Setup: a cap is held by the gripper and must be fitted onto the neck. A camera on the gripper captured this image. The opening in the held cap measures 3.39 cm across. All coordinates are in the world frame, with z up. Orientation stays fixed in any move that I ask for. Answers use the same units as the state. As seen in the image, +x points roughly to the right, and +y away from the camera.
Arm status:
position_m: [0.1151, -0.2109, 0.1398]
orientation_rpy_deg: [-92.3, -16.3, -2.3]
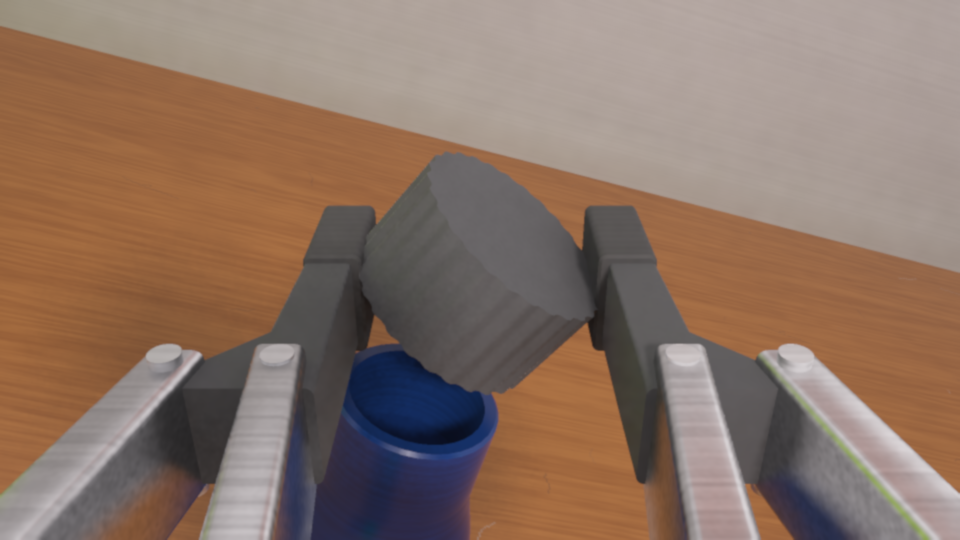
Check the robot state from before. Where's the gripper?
[0.1151, -0.2109, 0.1398]

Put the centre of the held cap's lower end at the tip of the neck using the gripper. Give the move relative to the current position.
[-0.0006, -0.0048, -0.0177]
